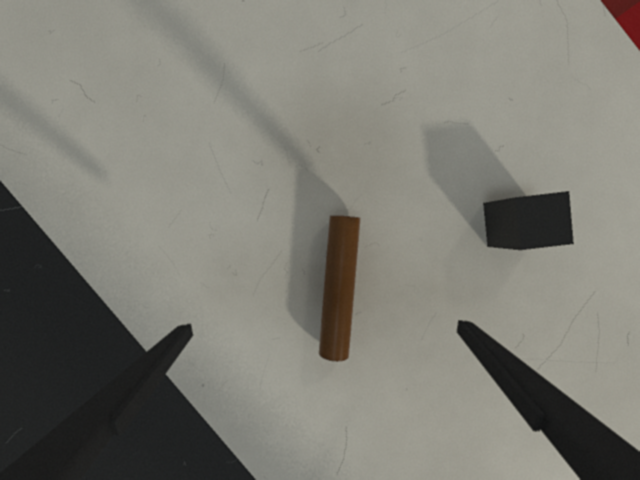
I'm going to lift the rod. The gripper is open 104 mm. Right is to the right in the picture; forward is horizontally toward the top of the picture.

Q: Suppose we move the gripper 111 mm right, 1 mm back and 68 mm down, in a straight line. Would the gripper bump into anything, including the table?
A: Yes.

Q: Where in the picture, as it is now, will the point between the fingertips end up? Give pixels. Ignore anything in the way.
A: [496, 290]

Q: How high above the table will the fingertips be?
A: -25 mm
